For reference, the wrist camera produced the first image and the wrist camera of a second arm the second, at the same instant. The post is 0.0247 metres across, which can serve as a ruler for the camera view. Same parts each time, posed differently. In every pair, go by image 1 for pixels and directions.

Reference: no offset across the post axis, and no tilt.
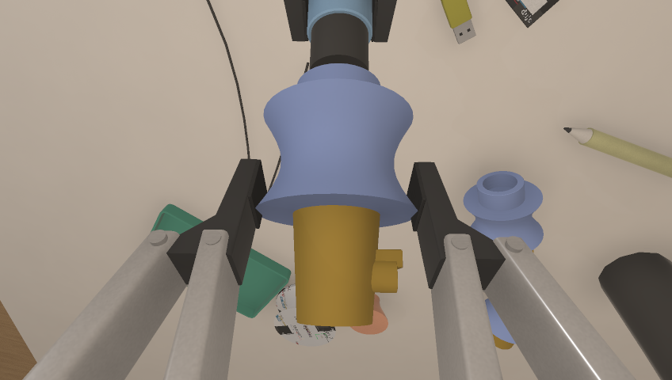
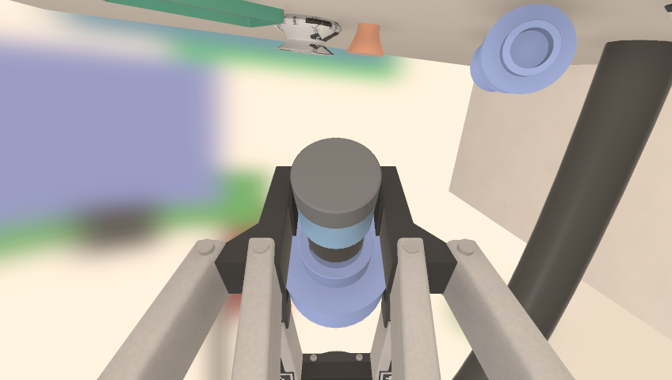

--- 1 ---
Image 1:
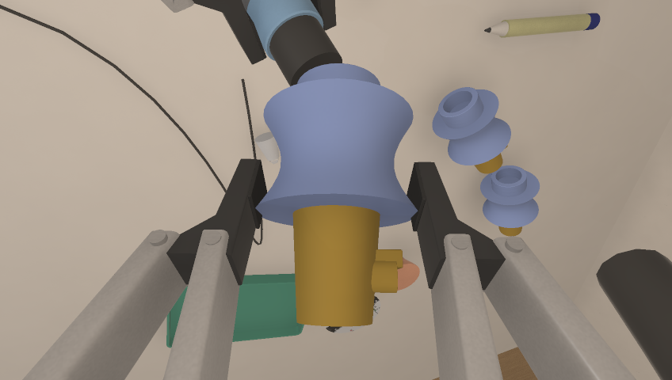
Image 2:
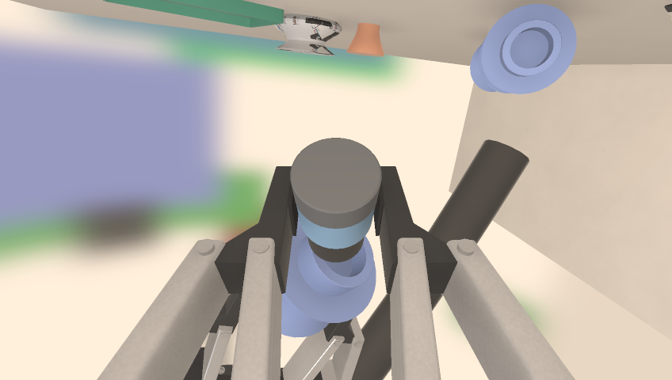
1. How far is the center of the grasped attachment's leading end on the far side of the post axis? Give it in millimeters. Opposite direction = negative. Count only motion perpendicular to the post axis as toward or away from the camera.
-1.4
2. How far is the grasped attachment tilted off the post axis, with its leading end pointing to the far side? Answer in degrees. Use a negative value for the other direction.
12
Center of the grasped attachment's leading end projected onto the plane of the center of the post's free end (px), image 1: (324, 67)
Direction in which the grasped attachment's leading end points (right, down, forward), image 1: [0.02, -0.96, 0.29]
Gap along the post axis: 12.0 mm

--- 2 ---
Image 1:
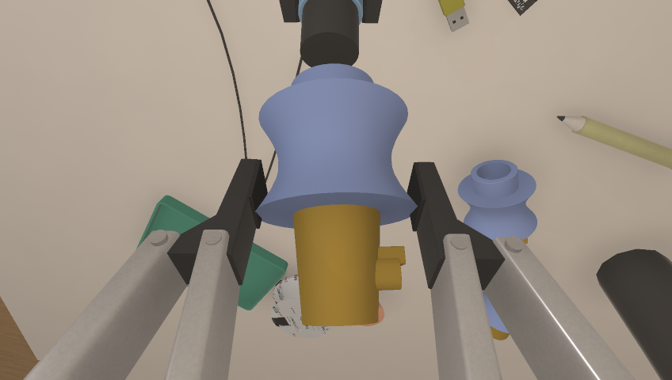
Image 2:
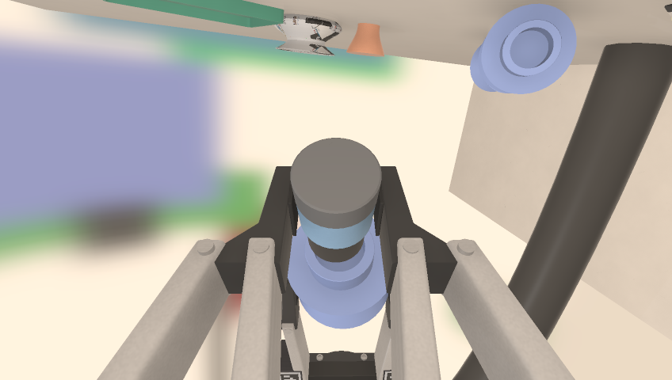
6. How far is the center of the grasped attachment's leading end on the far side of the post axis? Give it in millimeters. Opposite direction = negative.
1.3
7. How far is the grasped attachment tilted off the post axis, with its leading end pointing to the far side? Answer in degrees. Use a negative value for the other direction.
1
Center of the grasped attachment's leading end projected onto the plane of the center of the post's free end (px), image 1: (333, 56)
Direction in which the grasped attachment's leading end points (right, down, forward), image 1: [-0.03, -0.95, 0.30]
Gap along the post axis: 16.7 mm

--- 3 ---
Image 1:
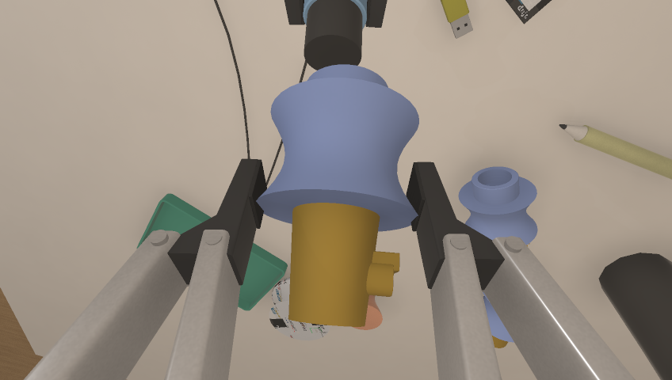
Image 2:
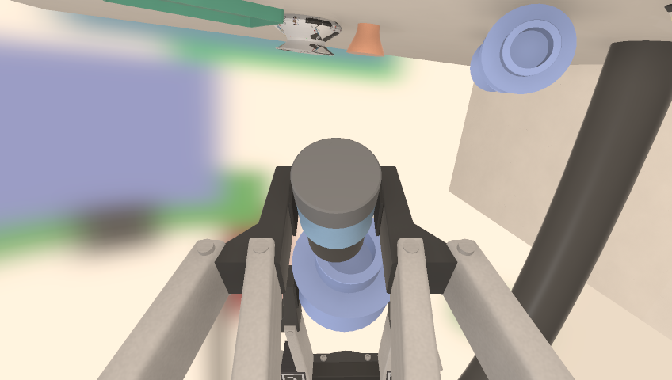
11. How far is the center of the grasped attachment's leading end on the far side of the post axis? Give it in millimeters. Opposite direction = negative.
0.1
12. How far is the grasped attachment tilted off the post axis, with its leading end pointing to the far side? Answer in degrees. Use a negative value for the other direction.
1
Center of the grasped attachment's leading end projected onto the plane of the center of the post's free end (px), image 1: (348, 57)
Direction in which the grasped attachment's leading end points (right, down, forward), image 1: [0.09, -0.95, 0.31]
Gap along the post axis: 17.1 mm
